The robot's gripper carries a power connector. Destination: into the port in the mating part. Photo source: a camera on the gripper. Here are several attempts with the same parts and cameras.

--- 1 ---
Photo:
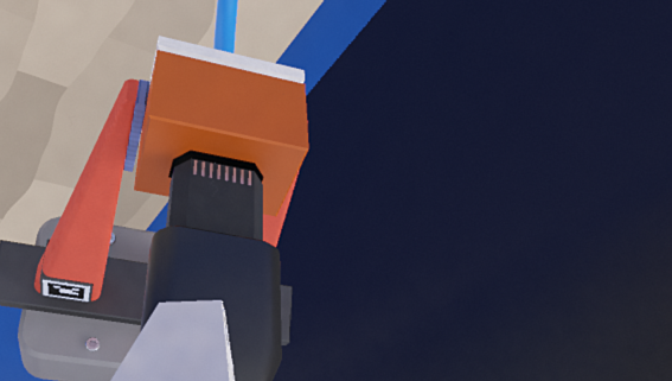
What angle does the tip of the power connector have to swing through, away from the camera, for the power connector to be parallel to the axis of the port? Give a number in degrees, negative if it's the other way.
0.0

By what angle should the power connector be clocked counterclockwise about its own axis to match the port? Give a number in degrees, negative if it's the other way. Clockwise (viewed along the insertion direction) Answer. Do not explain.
0.0

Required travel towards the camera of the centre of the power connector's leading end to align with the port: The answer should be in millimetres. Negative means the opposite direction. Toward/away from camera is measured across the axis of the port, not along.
0.0
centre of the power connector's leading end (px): (218, 177)

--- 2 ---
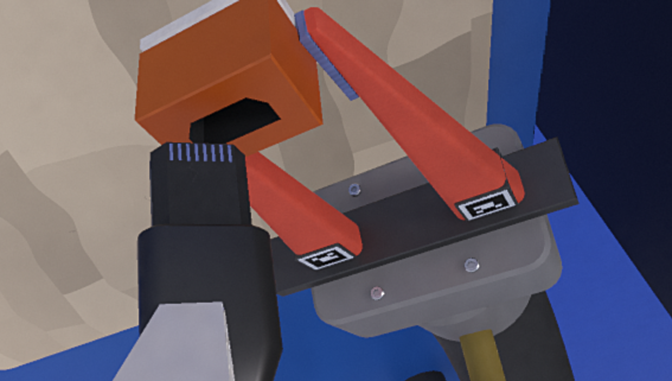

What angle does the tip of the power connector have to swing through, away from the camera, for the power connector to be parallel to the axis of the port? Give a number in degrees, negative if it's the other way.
5.8

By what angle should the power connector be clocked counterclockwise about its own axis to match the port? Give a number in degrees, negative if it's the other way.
40.6

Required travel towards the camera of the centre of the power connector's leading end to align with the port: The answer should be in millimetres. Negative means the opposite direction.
-1.1
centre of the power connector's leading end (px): (197, 154)

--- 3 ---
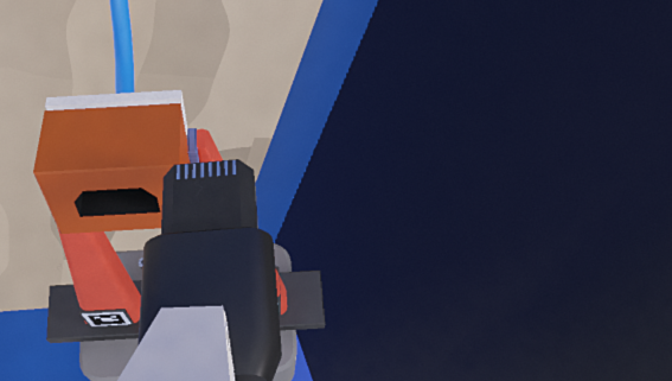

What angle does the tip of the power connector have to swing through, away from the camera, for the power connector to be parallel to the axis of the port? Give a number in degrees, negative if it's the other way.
-0.4

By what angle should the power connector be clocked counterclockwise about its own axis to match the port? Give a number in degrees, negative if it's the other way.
-2.2

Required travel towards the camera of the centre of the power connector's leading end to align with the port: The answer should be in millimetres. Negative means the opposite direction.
-19.0
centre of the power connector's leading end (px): (208, 175)
